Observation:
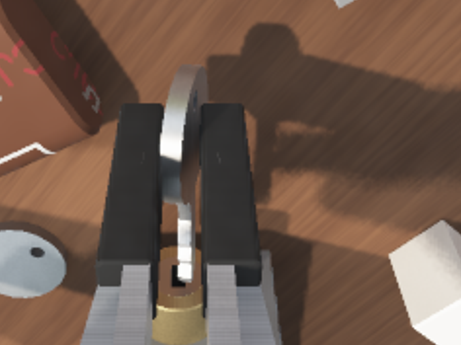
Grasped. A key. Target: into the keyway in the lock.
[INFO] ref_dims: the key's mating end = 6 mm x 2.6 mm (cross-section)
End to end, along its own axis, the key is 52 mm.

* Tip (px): (186, 278)
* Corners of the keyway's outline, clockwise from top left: (171, 265), (185, 265), (185, 287), (170, 287)
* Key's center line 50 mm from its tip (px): (185, 86)
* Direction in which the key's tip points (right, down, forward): [0.00, 0.83, 0.55]
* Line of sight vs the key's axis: 42.2 degrees
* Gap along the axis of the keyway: 2.6 mm
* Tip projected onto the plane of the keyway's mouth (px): (186, 286)
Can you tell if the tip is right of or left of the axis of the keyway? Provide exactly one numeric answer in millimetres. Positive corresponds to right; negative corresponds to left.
+1.8
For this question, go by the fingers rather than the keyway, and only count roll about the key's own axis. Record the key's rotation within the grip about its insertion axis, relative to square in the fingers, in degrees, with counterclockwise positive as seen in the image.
-11.7°
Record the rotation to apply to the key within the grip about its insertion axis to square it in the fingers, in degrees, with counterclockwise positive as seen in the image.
+11.7°
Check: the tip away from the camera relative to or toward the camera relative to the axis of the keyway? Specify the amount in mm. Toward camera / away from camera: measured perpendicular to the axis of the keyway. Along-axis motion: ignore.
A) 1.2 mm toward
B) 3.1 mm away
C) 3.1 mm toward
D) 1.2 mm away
C
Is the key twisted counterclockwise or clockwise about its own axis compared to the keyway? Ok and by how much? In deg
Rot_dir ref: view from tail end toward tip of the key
Clockwise, 11.7 degrees
